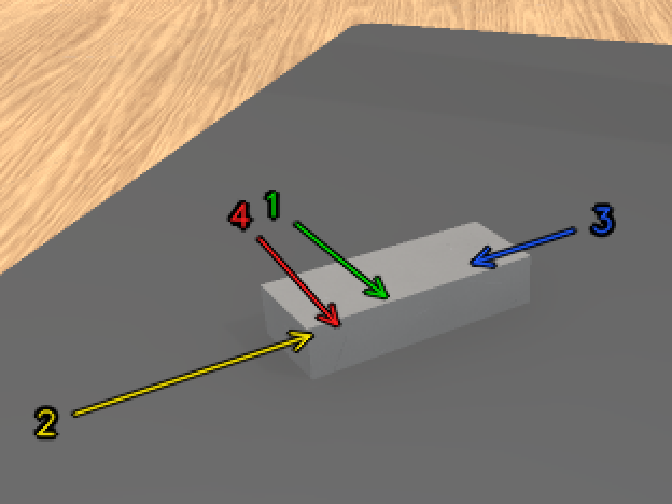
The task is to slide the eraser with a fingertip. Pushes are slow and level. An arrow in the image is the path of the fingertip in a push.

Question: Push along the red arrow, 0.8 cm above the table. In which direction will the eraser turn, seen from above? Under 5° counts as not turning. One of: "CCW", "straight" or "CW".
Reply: CCW
